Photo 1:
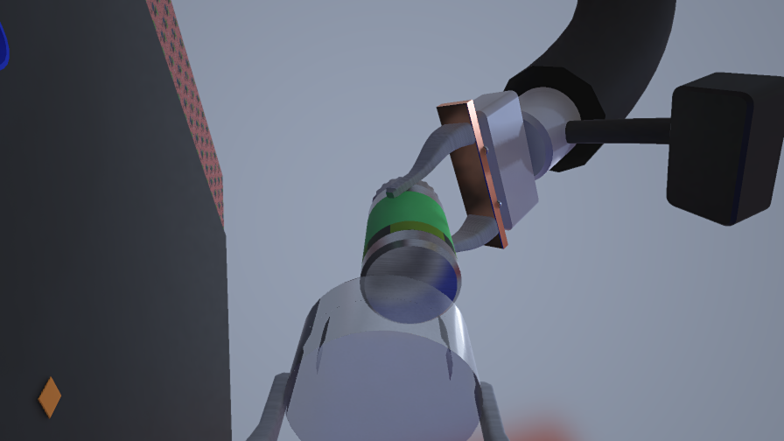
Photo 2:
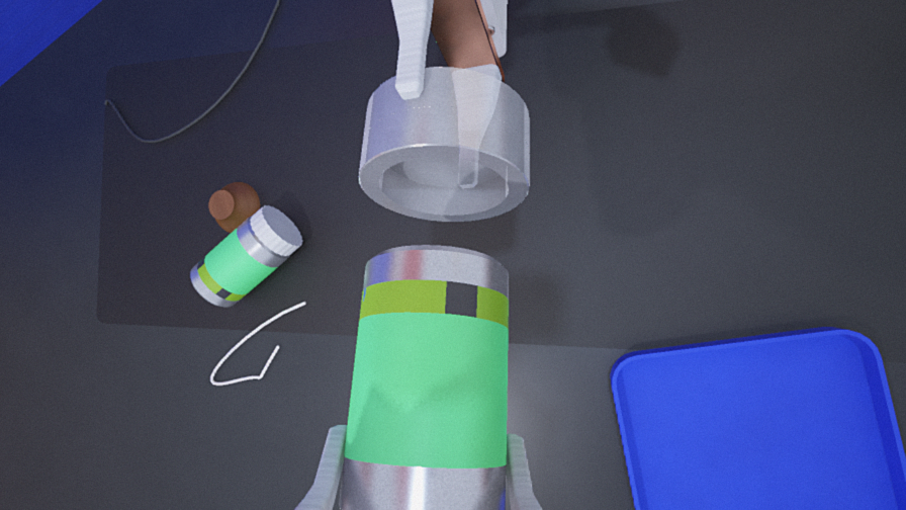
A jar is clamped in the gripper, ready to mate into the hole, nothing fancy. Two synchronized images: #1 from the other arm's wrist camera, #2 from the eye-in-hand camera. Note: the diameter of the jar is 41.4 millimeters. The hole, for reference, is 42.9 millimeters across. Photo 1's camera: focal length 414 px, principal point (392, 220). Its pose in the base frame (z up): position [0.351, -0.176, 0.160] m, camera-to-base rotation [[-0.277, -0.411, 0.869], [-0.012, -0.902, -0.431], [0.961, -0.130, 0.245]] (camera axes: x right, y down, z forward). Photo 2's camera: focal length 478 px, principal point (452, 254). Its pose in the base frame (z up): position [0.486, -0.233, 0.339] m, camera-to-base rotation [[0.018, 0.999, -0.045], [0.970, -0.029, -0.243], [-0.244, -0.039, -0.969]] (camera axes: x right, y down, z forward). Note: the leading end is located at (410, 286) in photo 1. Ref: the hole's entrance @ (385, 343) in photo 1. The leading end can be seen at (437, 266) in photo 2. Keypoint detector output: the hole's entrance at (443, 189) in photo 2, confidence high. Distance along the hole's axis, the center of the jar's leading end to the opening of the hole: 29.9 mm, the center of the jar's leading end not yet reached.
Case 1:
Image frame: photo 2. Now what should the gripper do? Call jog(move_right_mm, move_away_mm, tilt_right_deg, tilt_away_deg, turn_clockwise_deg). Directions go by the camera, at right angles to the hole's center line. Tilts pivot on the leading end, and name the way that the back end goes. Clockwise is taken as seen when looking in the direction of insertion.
jog(0.4, 10.1, 0, 0, 0)
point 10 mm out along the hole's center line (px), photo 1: (385, 324)
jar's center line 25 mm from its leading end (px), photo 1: (408, 255)
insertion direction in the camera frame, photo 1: [0.00, 0.43, -0.90]
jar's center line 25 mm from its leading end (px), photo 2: (432, 352)
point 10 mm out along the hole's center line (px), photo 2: (442, 217)
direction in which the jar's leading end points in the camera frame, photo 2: [0.05, -0.95, 0.31]
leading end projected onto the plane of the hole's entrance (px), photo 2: (443, 175)
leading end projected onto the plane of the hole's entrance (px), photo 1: (414, 337)
